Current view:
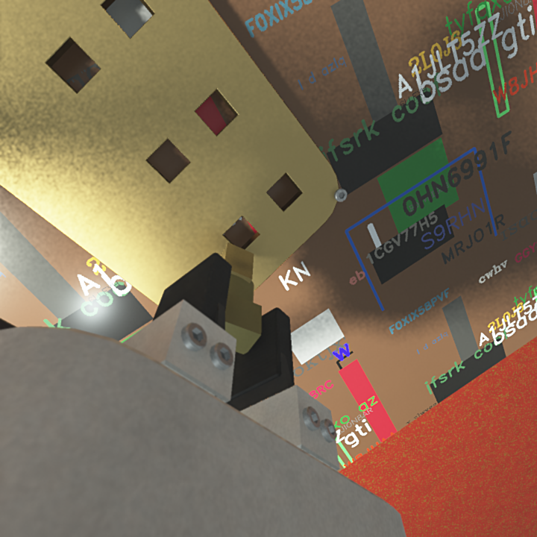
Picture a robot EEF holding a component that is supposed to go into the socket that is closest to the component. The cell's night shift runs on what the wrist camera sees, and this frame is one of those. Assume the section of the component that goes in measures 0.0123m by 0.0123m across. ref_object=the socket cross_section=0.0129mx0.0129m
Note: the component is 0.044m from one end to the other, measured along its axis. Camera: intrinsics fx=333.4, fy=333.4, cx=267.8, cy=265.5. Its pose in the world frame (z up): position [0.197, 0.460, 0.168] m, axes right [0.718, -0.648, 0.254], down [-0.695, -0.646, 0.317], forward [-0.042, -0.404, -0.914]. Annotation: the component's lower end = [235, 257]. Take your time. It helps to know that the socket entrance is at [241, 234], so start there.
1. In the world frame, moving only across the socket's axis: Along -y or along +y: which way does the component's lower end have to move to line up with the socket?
+y
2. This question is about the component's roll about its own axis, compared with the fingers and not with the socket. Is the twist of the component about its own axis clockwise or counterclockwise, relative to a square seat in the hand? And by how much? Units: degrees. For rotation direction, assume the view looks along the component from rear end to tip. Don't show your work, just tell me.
Counterclockwise, 22°
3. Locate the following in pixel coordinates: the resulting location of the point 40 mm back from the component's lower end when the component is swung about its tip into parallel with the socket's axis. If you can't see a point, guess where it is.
[254, 293]
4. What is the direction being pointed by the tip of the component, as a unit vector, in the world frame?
[0.38, 0.06, -0.92]
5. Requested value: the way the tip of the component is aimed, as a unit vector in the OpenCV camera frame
[0.00, -0.60, 0.80]
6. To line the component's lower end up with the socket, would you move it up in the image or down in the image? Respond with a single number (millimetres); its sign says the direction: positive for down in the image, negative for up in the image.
-6.5
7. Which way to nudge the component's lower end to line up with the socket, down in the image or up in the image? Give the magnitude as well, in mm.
Up, 6.5 mm
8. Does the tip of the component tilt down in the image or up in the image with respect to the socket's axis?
Up
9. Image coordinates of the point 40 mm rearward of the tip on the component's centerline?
[225, 325]
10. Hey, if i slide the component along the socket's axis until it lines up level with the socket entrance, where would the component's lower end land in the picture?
[230, 248]
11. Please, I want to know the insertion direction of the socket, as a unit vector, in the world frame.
[0.00, 0.00, -1.00]
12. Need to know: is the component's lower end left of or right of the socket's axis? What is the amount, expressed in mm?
Left, 5.9 mm
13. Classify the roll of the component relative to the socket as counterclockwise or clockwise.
Counterclockwise
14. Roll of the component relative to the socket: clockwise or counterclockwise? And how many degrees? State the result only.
Counterclockwise, 22°
